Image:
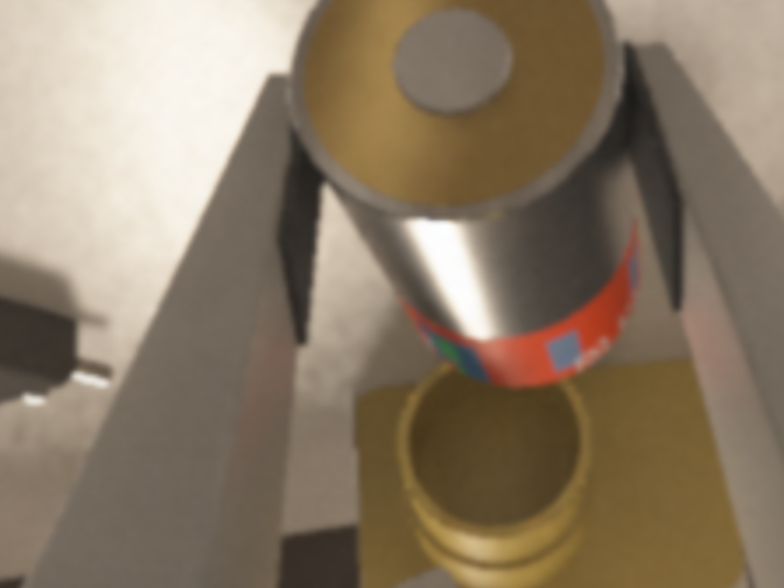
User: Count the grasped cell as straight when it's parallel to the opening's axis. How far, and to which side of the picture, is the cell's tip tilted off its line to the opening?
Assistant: 6° to the right
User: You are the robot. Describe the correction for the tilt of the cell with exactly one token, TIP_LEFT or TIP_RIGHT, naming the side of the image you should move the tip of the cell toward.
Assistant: TIP_LEFT
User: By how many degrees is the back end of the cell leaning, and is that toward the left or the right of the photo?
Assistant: 6°, toward the left.
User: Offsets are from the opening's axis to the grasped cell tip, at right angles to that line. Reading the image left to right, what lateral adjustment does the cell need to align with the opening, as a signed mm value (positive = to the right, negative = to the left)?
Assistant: -5.8 mm
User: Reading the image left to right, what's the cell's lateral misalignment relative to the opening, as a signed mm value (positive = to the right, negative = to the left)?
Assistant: +5.8 mm
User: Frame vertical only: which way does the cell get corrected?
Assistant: Toward the bottom
